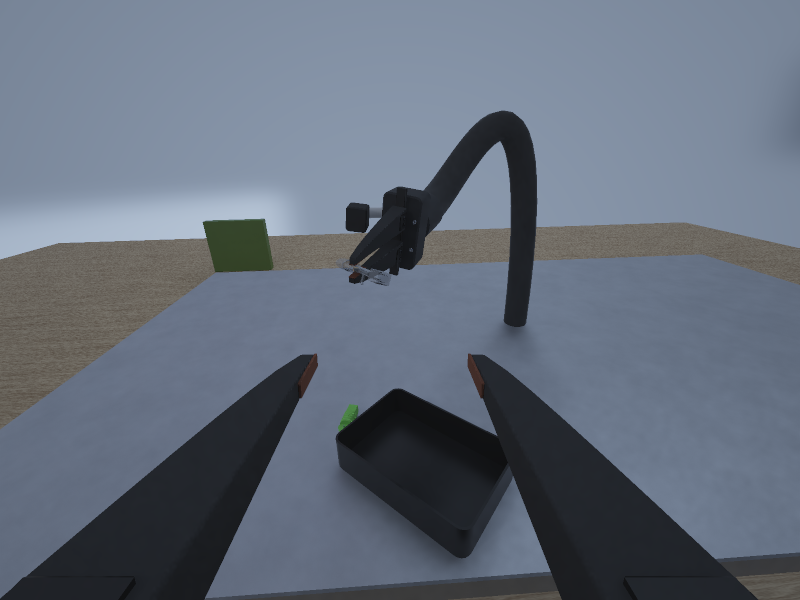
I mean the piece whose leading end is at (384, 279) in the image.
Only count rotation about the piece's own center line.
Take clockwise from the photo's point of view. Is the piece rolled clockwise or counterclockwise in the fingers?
Clockwise
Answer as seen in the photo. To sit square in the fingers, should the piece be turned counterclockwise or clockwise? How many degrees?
22° counterclockwise
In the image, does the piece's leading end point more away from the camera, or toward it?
Toward
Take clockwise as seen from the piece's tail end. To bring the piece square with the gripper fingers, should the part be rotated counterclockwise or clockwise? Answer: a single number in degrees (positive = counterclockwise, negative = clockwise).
-22
